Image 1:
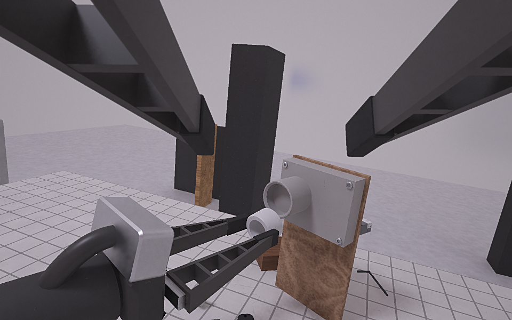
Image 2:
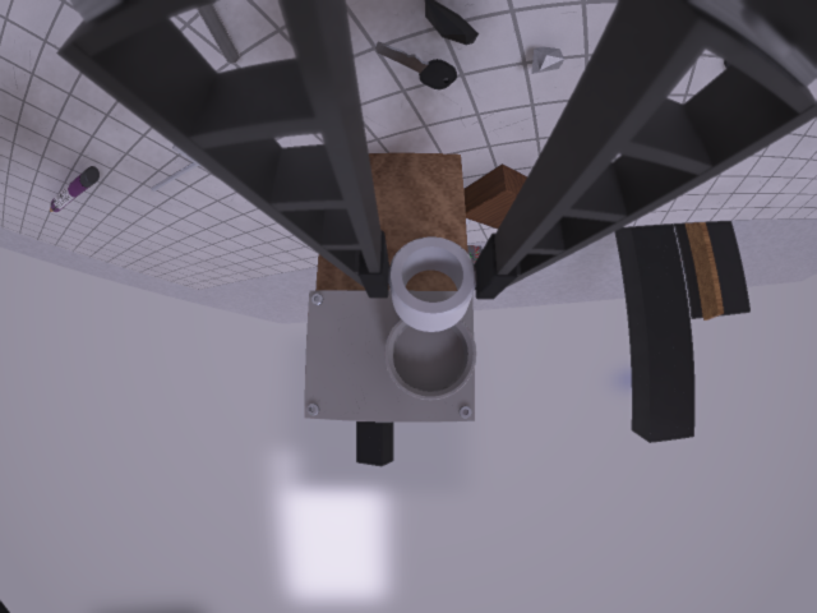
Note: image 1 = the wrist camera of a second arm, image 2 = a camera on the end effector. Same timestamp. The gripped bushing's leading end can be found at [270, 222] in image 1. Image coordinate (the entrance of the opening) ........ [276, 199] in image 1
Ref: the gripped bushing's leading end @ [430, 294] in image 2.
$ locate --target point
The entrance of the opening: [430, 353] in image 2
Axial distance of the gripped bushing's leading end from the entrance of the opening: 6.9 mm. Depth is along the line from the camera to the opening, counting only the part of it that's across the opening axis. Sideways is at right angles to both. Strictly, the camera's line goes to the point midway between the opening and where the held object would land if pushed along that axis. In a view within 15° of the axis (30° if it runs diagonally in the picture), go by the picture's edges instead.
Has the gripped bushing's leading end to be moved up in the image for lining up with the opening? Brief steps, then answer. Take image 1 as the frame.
Leading end at [270, 222], opening at [276, 199]
Gap along the axis ≈ 6.9 mm
Pushed straight in, it lands at [274, 221]
Its miss has a component of 19.6 px down in the image
Scale that way ≈ 0.92 px/mm
Offset = 19.6 / 0.92 = 21.3 mm
Final answer: yes
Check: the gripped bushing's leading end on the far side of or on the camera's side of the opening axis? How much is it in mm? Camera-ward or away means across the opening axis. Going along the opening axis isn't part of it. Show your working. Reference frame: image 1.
Leading end at [270, 222], opening at [276, 199]
Gap along the axis ≈ 6.9 mm
Pushed straight in, it lands at [274, 221]
Its miss has a component of 9.3 px away from the camera
Scale that way ≈ 0.66 px/mm
Offset = 9.3 / 0.66 = 14.1 mm
Final answer: far side, 14.1 mm
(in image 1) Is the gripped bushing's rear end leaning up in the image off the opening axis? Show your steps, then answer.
Leading end at [270, 222]
20 mm back along its center line: [258, 230]
If it were straight, that would be at [257, 227]
The difference has a component of 2.7 px down in the image
At about 0.97 px/mm, that's 2.7 / 0.97 = 2.8 mm
Its rear end leans asin(2.8 / 20) = 8° that way, so its leading end points up in the image
Final answer: no
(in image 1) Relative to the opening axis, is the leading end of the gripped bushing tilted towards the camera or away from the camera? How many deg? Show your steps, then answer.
Leading end at [270, 222]
20 mm back along its center line: [258, 230]
If it were straight, that would be at [257, 227]
The difference has a component of 0.7 px away from the camera
At about 0.65 px/mm, that's 0.7 / 0.65 = 1.1 mm
Its rear end leans asin(1.1 / 20) = 3° that way, so its leading end points towards the camera
Final answer: towards, 3 deg
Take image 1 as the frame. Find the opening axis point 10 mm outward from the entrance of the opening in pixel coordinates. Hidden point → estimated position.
[270, 201]
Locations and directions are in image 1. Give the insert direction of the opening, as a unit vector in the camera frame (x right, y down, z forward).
[0.70, -0.10, 0.71]
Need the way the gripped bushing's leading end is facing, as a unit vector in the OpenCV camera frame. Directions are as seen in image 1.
[0.68, -0.25, 0.69]
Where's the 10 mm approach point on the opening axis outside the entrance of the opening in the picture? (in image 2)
[432, 351]
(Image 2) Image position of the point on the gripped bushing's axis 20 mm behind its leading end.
[432, 274]
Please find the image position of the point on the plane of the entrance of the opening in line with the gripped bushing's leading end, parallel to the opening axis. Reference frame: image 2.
[429, 297]
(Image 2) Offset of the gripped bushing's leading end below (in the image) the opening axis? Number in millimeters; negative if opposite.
-25.5
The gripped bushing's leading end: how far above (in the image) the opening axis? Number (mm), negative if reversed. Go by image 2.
25.5
